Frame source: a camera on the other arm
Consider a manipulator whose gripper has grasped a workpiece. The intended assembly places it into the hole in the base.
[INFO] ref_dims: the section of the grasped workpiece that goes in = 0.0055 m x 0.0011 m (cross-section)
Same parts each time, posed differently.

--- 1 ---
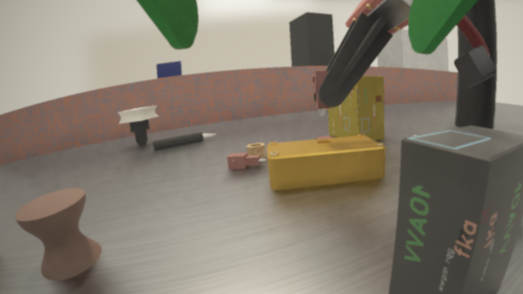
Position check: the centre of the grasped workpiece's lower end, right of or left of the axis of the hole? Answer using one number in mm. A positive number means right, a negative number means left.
-0.7

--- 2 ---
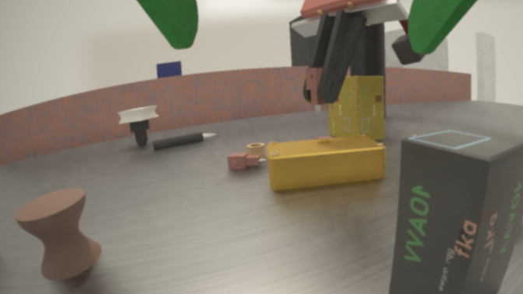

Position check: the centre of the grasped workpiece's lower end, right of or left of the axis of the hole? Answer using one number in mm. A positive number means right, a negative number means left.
-3.3

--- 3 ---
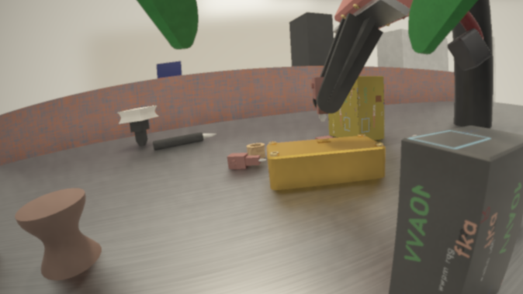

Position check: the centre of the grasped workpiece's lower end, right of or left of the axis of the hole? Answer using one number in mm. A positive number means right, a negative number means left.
0.0

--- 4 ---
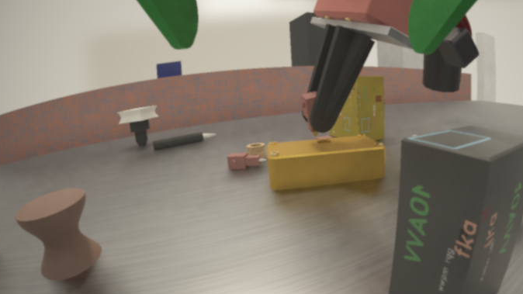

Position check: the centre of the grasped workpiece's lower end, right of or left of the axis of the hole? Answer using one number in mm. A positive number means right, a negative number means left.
-6.5

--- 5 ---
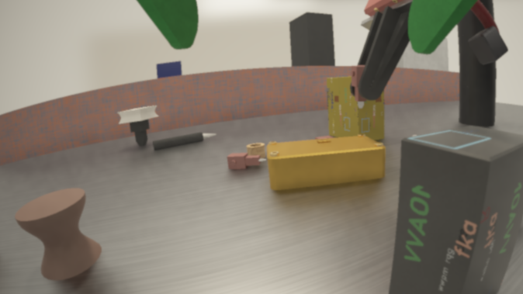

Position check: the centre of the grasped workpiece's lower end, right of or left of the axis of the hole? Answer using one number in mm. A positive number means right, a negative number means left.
31.4

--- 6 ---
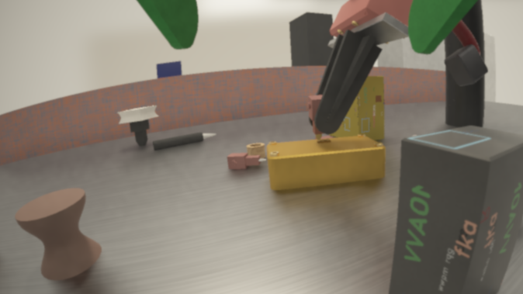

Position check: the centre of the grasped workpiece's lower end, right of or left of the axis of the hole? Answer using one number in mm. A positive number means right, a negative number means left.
-4.1

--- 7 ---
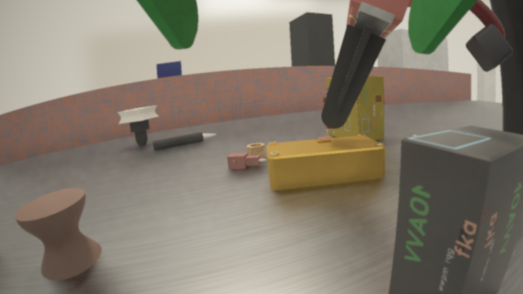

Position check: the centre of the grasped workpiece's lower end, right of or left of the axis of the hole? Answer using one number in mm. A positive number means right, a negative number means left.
5.1
